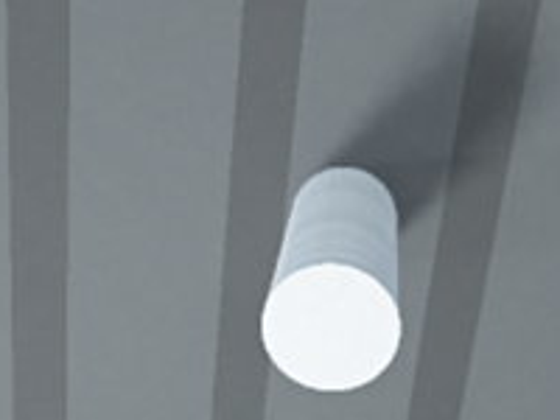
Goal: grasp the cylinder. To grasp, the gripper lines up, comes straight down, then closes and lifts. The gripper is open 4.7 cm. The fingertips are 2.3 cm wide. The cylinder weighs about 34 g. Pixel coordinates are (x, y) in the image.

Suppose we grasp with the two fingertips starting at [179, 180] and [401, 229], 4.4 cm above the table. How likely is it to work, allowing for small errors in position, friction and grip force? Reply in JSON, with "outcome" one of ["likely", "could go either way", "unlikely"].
{"outcome": "could go either way"}
